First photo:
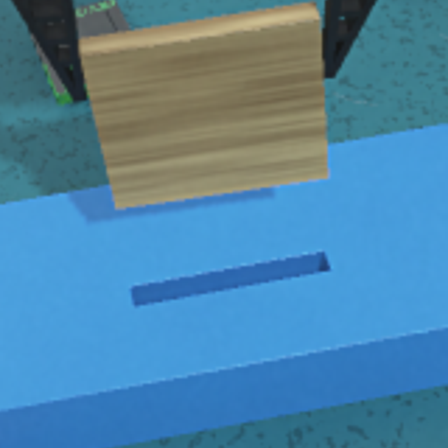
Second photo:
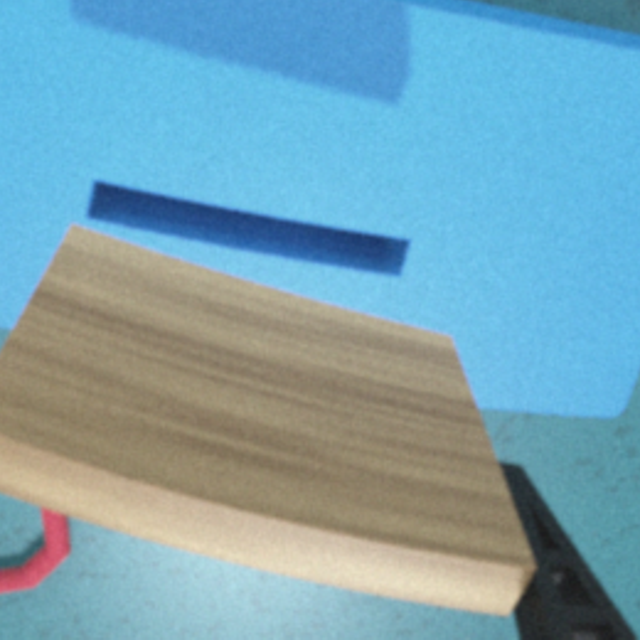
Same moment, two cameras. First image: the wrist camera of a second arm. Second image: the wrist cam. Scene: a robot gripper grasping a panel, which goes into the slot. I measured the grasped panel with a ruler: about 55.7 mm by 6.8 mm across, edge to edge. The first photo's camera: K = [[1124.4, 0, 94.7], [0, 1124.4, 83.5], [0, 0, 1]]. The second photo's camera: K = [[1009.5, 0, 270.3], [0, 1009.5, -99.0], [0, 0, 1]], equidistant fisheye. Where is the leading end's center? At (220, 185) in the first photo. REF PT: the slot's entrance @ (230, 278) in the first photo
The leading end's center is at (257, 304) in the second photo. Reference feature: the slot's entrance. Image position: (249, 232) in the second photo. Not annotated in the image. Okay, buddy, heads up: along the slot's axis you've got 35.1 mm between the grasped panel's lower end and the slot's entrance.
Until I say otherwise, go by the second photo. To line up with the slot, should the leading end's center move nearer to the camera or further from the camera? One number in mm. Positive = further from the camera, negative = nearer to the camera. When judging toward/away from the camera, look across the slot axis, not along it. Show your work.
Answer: The second photo: leading end at (257, 304), slot at (249, 232)
The first photo: leading end at (220, 185), slot at (230, 278)
Let g be the gap along the axis, d the offset away from the second photo's camera, and s the offset to the right in the second photo
s ≈ 0.1 mm
In the second photo it looks 10.4 mm out along the axis: 0.37 g + 0.93 d = 10.4
In the first photo it looks 24.2 mm out along the axis: 0.63 g - 0.69 d + 0.35 s = 24.2
Solving: g = 35.2 mm, d = -2.8 mm
So: +2.8

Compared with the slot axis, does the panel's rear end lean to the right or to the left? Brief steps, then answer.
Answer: Leading end at (257, 304)
50 mm back along its center line: (247, 519)
If it were straight, that would be at (277, 522)
The difference has a component of 29.5 px to the left
At about 10.63 px/mm, that's 29.5 / 10.63 = 2.8 mm
Its rear end leans asin(2.8 / 50) = 3° that way, so its leading end points to the right
So: Left

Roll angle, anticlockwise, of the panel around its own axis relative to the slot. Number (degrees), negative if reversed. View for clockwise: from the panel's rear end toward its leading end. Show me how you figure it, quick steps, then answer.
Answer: Across its leading end, its midline runs from (65, 242) to (443, 354)
Matched to the slot, that would run from (61, 260) to (449, 338)
So it's rolled about 6° clockwise
So: -6
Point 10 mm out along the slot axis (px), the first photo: (228, 254)
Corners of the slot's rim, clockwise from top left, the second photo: (93, 180), (410, 240), (400, 276), (86, 218)
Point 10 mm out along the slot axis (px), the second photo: (251, 254)
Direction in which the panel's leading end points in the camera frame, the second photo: [0.00, -0.04, 1.00]
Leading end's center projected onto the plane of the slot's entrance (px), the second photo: (249, 217)
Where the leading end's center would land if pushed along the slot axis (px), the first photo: (225, 271)

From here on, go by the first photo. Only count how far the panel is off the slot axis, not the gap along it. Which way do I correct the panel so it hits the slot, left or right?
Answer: right
